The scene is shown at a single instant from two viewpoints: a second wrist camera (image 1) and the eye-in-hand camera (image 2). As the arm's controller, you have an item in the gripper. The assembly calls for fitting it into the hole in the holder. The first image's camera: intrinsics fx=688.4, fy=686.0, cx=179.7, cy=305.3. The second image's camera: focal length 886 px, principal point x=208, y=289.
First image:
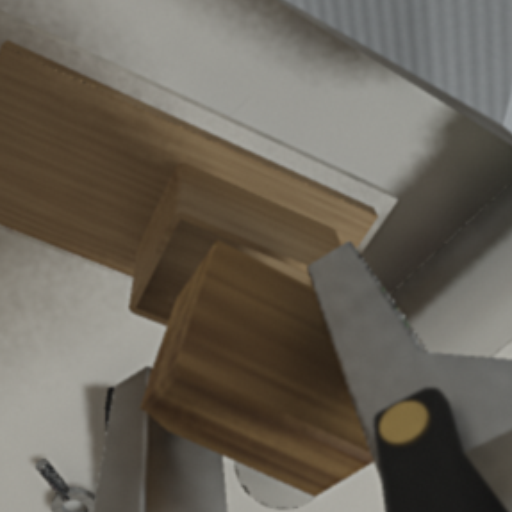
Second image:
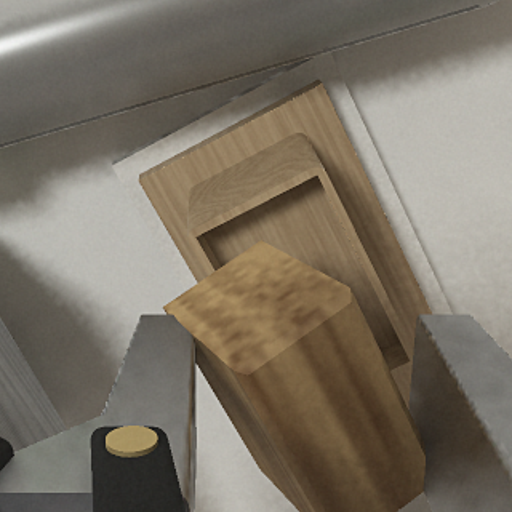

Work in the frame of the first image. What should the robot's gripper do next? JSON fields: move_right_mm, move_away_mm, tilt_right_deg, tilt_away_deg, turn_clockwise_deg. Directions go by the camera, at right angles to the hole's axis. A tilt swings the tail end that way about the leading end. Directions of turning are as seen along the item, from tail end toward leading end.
{"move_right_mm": -6.3, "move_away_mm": 6.2, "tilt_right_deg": 17, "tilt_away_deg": -14, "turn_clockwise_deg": 0}
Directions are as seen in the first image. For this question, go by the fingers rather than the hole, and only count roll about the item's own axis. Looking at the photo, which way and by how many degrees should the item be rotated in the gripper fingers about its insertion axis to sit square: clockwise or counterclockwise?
clockwise, 29°
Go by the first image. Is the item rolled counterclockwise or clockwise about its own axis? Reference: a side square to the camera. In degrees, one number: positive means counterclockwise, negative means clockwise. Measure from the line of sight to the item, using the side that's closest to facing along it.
-21
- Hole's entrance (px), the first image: x=242, y=300
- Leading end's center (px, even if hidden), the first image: x=281, y=307
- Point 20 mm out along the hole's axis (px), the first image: x=250, y=366
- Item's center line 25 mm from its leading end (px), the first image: x=252, y=440
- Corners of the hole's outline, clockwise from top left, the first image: x=180, y=218, x=353, y=292, x=297, y=371, x=135, y=308
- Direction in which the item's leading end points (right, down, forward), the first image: [0.25, -0.73, 0.63]
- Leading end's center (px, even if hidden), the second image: x=257, y=357
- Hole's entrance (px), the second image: x=306, y=301
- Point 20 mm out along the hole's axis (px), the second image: x=324, y=359
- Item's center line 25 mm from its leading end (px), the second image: x=349, y=431
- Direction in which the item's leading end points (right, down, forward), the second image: [-0.38, -0.28, 0.88]
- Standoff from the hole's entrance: 13.7 mm
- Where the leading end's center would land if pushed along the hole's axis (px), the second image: x=251, y=317
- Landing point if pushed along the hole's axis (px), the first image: x=273, y=265
